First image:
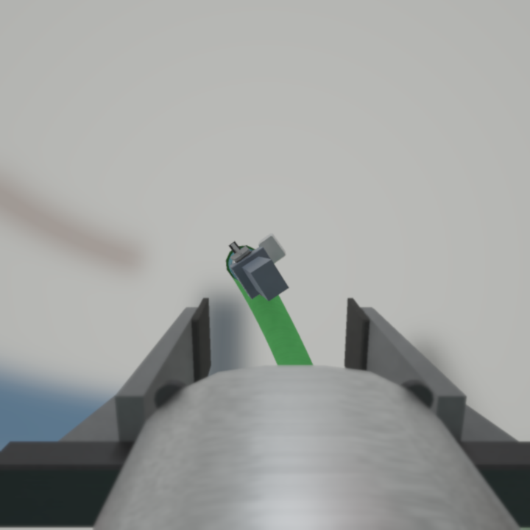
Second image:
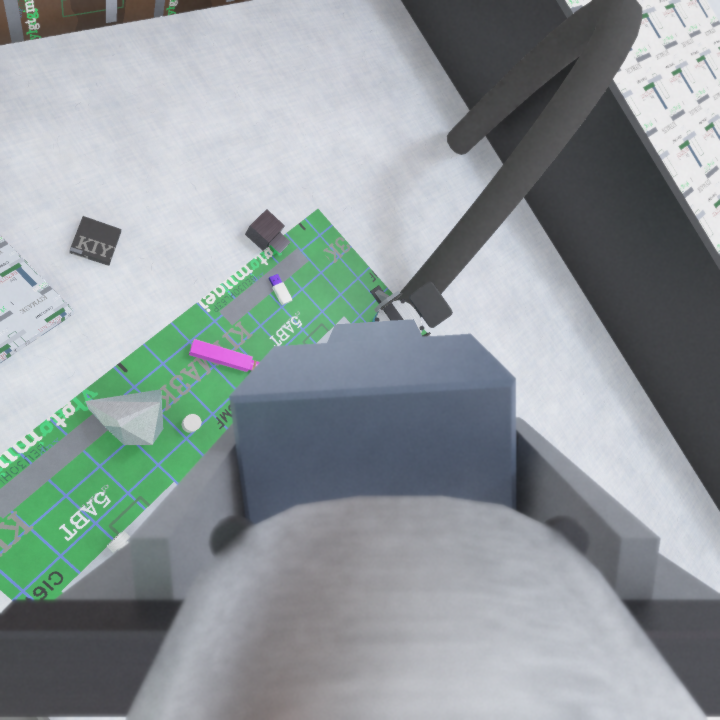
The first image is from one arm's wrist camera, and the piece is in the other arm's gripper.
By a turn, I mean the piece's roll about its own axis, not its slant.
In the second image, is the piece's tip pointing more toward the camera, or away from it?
away

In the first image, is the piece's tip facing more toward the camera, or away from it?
toward

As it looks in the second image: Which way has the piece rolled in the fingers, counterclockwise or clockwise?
counterclockwise
